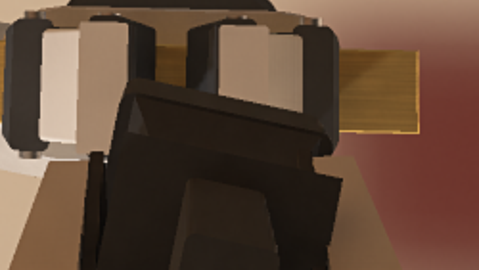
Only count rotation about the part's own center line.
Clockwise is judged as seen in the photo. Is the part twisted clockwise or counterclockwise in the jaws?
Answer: clockwise
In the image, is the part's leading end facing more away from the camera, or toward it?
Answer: away
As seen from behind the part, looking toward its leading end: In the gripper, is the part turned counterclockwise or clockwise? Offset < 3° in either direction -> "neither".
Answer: clockwise
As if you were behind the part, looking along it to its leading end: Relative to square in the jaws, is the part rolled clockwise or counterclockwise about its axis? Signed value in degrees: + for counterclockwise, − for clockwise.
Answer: -13
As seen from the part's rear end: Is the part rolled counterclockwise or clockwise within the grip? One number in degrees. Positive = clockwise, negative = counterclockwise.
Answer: 13
